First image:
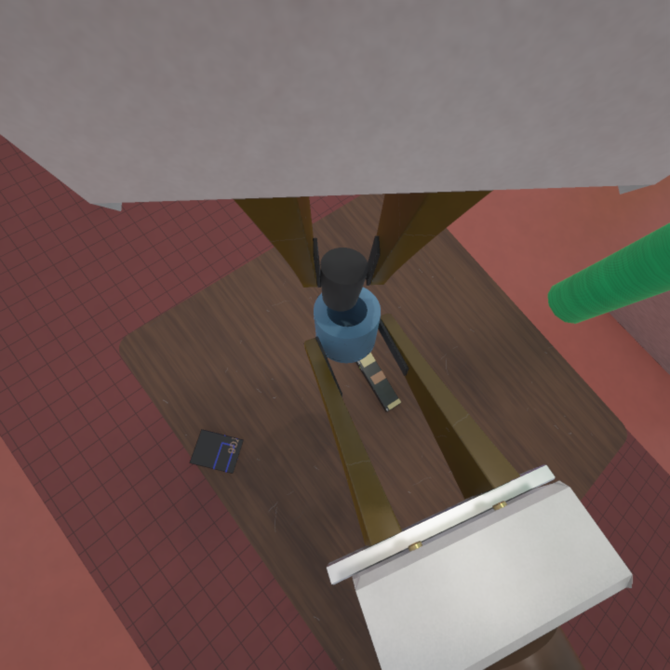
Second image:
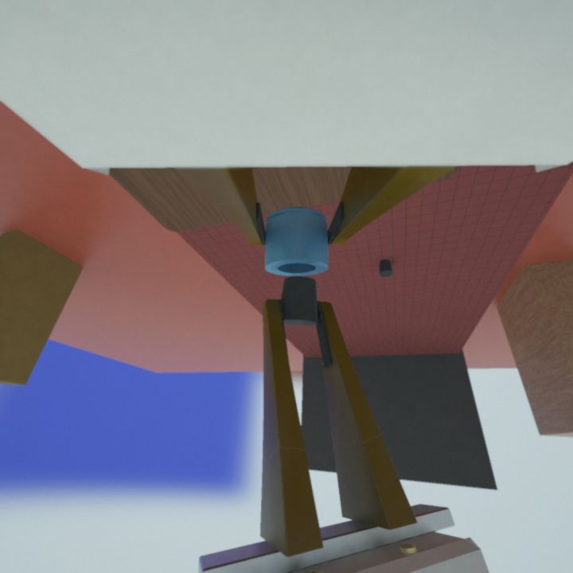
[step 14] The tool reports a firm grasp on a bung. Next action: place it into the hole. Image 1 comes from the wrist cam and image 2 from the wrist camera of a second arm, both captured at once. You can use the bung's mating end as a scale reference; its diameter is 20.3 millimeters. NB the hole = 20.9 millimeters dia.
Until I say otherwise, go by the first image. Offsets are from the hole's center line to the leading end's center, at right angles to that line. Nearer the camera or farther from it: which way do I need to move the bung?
Nearer the camera.

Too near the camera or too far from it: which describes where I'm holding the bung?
Too far from it.

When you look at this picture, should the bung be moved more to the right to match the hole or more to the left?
right

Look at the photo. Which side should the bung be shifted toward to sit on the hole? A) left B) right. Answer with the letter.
B

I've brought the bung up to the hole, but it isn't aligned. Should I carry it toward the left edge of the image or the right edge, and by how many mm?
The right edge, 3.8 mm

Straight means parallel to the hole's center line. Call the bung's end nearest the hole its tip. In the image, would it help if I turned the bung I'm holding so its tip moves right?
Yes
